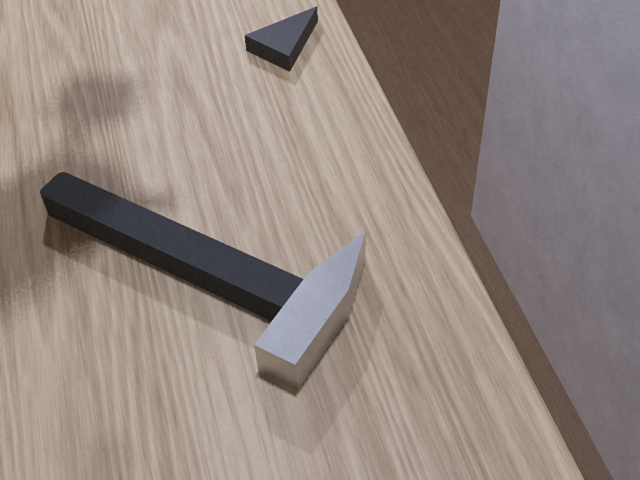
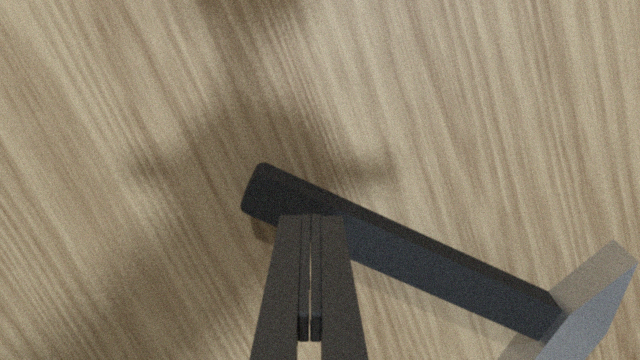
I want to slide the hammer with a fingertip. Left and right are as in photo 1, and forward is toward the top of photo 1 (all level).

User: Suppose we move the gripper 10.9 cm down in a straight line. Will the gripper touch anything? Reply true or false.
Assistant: false
